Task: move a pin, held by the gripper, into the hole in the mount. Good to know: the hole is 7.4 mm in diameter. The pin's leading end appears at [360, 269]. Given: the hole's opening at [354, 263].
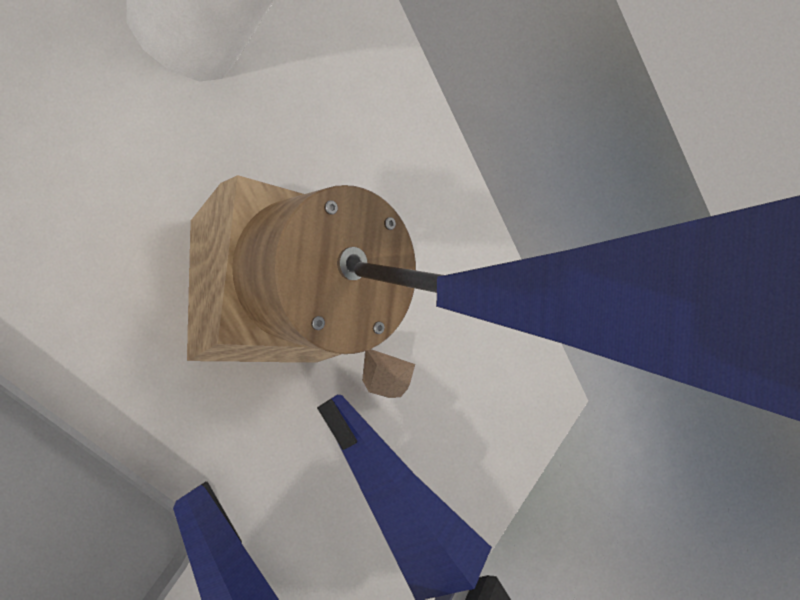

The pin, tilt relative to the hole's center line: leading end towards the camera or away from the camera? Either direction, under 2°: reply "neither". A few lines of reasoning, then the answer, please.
If it were straight, the pin would be seen about 35° from end-on
It's seen about 31° from end-on
Its back end leans 35 - 31 = 4° towards the camera, so its leading end points away from the camera
Answer: away
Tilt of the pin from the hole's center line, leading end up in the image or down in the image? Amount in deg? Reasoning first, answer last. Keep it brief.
Leading end at [360, 269]
30 mm back along its center line: [404, 277]
If it were straight, that would be at [409, 268]
The difference has a component of 8.4 px down in the image
At about 2.85 px/mm, that's 8.4 / 2.85 = 2.9 mm
Its back end leans asin(2.9 / 30) = 6° that way, so its leading end points up in the image
Answer: 6° up
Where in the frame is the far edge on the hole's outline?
[361, 263]
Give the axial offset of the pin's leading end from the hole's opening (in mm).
5.2
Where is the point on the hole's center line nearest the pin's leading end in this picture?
[361, 263]
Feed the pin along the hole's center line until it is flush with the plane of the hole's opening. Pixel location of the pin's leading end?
[353, 269]
